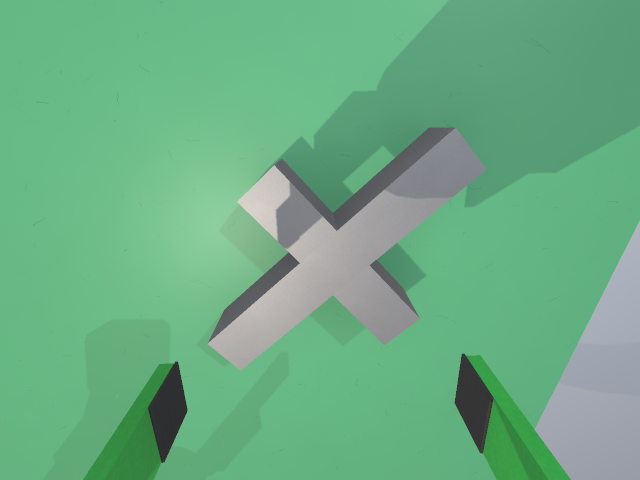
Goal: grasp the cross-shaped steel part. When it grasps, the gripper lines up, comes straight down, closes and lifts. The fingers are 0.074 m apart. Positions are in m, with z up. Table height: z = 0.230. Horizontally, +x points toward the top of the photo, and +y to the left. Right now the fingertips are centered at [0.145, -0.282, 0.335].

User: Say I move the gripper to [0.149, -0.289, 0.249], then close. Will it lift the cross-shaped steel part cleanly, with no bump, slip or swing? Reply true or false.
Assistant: true

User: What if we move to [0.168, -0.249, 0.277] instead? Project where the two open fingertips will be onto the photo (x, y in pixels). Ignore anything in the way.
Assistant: [150, 236] and [328, 232]
